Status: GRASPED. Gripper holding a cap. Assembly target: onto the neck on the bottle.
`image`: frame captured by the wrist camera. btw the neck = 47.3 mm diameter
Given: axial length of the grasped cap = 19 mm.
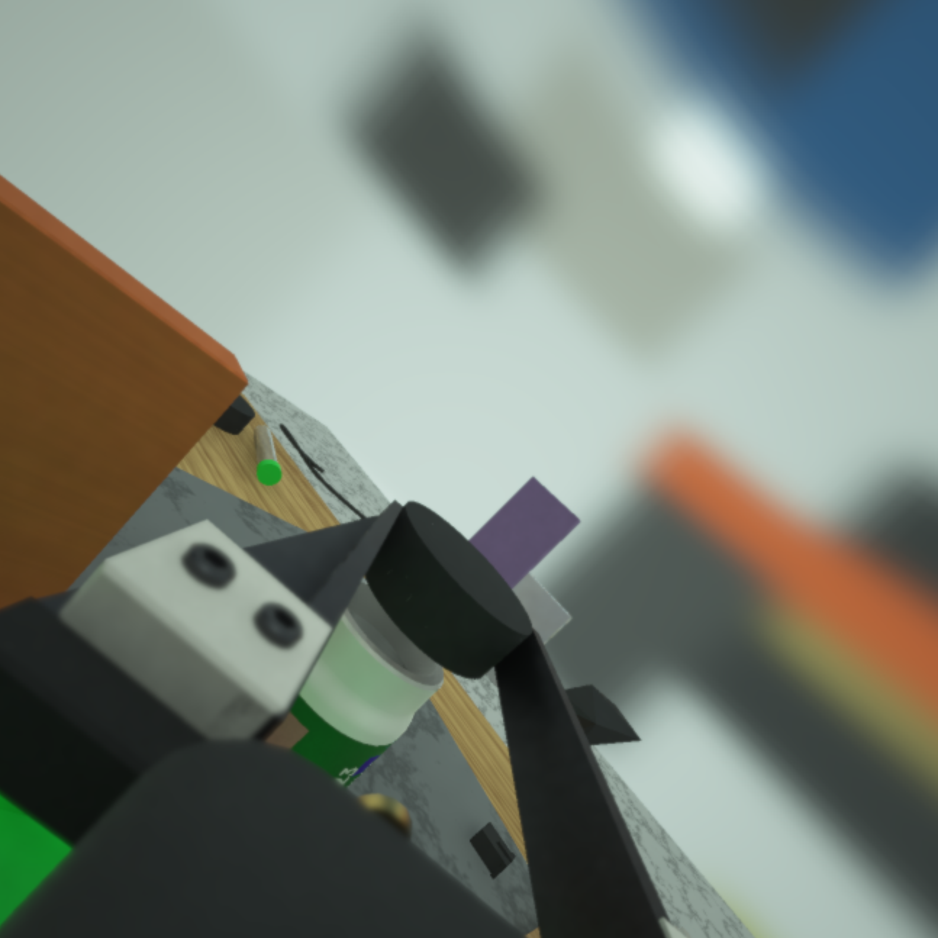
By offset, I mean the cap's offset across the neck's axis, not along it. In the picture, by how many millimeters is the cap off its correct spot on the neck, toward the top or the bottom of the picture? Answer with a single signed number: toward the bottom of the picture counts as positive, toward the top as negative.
+3.5 mm

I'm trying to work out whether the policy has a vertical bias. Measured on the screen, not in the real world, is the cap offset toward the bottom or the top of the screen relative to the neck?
Bottom

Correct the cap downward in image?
No

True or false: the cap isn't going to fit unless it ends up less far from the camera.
False

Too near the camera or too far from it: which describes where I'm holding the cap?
Too near the camera.

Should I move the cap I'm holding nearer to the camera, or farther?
I should move it farther.

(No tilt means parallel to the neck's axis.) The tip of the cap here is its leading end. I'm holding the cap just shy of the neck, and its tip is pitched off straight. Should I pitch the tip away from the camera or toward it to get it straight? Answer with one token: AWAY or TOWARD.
TOWARD

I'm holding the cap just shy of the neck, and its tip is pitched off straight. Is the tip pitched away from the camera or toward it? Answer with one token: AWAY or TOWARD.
AWAY

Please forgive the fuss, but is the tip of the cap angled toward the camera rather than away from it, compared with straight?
No
